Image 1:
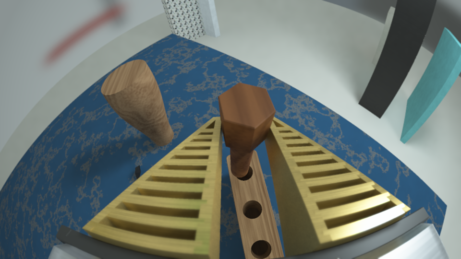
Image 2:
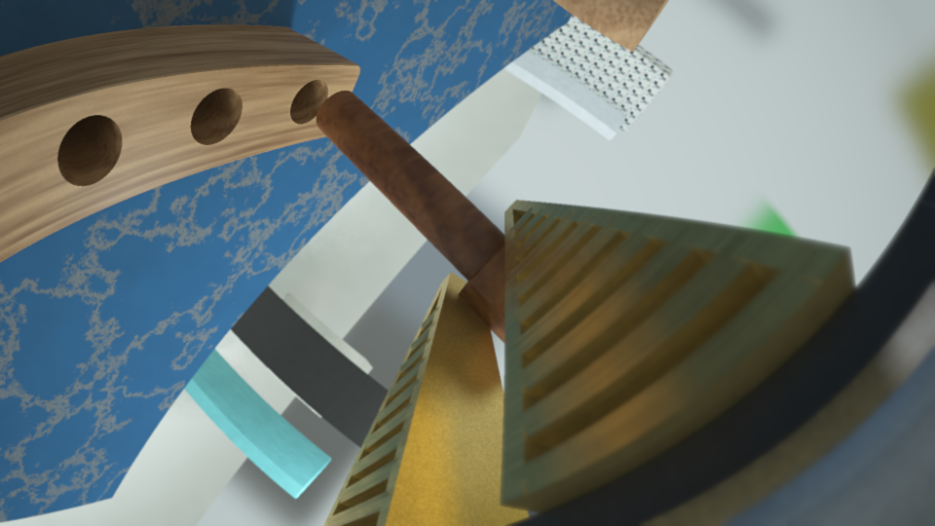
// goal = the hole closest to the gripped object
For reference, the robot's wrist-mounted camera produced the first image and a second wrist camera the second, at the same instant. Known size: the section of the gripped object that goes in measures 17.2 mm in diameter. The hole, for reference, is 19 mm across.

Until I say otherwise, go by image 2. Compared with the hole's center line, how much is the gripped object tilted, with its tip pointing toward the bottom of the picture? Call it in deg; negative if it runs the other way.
-8
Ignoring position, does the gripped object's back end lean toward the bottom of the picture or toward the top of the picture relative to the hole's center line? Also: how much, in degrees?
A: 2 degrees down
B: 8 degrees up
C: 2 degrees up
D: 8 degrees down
D
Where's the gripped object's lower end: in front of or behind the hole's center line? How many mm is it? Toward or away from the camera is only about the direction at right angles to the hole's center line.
3.2 mm in front
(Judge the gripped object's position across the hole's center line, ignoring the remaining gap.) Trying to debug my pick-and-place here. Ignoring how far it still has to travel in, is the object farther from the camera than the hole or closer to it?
Closer
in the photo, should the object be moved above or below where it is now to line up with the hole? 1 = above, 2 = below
2
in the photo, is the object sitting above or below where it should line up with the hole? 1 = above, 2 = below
1
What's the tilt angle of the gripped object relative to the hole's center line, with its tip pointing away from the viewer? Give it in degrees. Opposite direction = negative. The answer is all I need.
4
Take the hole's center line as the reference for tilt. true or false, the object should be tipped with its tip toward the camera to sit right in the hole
true
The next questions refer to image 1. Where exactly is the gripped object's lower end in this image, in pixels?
(239, 169)
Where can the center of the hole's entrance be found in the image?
(243, 172)
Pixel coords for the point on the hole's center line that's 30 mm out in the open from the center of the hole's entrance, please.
(242, 160)
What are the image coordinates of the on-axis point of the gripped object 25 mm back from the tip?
(240, 160)
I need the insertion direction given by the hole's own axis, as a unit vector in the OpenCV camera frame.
[0.13, 0.59, 0.80]
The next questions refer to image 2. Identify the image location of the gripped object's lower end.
(336, 110)
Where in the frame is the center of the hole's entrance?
(309, 102)
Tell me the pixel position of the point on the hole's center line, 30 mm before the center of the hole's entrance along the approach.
(365, 140)
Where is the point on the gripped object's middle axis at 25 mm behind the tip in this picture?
(379, 152)
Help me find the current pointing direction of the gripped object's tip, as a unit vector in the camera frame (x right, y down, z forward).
[-0.70, -0.70, 0.12]
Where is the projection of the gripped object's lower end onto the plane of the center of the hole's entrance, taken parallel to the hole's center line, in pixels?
(309, 93)
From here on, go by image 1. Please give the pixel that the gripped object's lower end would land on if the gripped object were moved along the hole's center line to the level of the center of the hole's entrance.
(240, 174)
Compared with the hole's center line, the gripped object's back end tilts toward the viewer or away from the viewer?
Toward
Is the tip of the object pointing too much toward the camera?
No
